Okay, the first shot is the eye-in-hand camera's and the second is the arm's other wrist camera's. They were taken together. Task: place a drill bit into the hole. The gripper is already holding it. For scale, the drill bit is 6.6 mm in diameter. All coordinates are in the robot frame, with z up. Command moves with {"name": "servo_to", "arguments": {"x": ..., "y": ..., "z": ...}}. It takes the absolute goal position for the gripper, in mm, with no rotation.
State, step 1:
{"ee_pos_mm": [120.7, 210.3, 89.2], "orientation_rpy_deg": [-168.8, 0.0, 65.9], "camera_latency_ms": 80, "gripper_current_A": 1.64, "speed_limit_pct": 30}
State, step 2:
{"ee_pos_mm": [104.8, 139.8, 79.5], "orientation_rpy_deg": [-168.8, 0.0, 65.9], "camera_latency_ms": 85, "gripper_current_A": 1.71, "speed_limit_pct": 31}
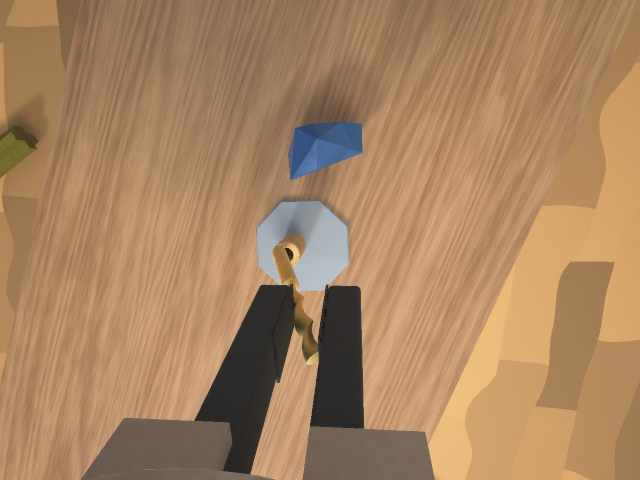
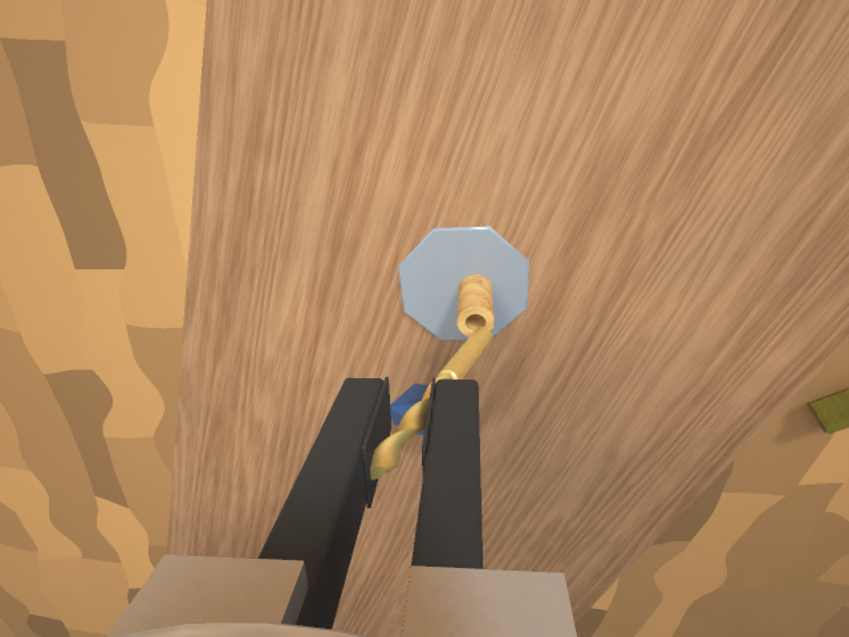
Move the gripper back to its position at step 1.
{"name": "servo_to", "arguments": {"x": 120.7, "y": 210.3, "z": 89.2}}

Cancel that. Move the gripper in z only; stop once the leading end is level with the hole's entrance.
{"name": "servo_to", "arguments": {"x": 104.8, "y": 139.8, "z": 76.1}}
